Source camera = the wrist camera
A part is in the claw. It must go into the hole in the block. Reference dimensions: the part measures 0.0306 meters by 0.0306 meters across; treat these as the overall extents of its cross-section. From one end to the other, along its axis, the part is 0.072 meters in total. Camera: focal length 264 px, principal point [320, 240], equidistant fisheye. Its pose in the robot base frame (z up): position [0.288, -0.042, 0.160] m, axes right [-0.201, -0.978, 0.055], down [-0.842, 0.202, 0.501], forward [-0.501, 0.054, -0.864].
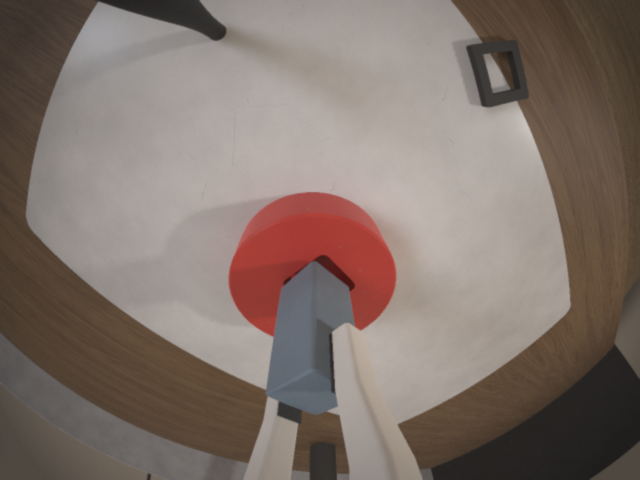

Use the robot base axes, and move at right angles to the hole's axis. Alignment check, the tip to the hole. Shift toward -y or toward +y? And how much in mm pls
-y, 3 mm
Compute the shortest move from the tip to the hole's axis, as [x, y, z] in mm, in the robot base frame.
[-0.3, -3.1, 0.0]
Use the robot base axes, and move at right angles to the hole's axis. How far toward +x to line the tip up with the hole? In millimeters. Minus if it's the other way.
0
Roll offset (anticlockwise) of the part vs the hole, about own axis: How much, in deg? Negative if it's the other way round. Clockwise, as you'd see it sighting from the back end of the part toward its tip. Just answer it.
+7
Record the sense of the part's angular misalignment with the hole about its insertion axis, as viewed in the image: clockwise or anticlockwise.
anticlockwise
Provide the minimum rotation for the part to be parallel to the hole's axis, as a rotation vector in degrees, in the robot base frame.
[2, -2, 0]
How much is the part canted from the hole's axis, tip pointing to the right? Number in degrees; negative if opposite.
+2
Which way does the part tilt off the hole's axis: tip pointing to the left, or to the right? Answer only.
Right
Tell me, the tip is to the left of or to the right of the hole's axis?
Left
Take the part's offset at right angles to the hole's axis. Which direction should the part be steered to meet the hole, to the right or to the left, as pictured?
It should be steered to the right.
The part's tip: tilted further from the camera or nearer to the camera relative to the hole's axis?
Further
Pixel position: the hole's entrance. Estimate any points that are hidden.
[319, 285]
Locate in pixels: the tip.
[314, 288]
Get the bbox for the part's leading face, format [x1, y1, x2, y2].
[281, 260, 348, 312]
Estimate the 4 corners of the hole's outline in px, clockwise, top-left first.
[280, 283], [323, 252], [357, 286], [316, 312]
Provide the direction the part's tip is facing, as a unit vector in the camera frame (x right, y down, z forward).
[-0.01, -0.48, 0.88]
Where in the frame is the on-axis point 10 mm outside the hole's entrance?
[320, 296]
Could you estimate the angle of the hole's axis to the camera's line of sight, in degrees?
40°
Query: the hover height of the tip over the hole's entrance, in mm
3 mm
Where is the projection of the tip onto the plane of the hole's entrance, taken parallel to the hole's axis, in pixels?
[314, 285]
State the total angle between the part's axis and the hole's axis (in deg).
3°
